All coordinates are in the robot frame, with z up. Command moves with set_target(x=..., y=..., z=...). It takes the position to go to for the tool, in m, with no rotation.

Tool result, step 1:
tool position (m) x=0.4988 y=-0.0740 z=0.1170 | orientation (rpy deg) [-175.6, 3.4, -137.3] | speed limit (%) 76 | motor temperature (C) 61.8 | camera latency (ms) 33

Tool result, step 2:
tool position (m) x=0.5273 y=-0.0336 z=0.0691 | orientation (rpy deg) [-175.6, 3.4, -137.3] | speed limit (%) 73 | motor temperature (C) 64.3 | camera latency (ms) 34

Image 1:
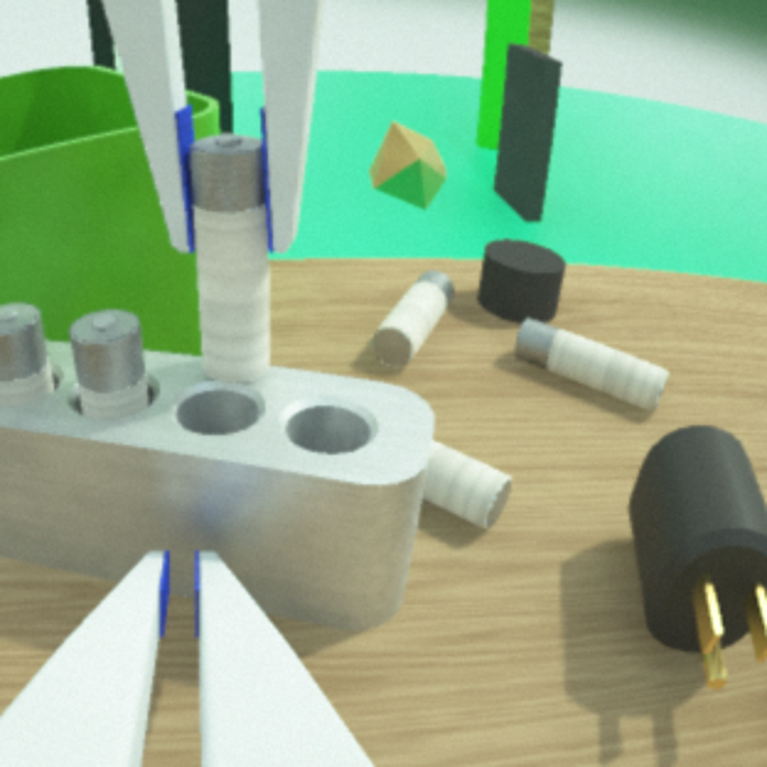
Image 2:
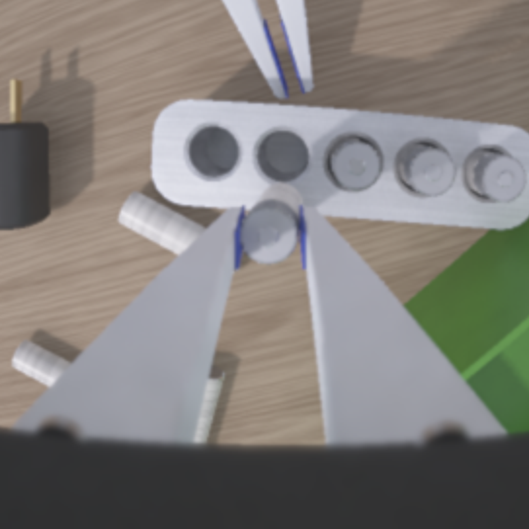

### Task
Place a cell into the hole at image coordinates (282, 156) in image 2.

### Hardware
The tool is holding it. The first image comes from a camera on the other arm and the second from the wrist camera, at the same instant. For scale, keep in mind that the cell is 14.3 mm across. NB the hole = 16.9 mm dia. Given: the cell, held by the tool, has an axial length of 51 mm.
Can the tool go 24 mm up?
set_target(x=0.5273, y=-0.0336, z=0.0931)
